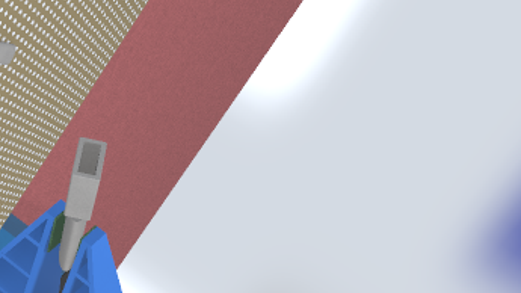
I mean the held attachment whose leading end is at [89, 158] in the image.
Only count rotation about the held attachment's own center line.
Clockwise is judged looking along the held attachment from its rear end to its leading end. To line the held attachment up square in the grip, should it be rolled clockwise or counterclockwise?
Counterclockwise

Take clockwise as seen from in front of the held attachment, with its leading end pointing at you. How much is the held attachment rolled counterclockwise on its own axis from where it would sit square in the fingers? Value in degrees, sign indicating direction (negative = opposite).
30
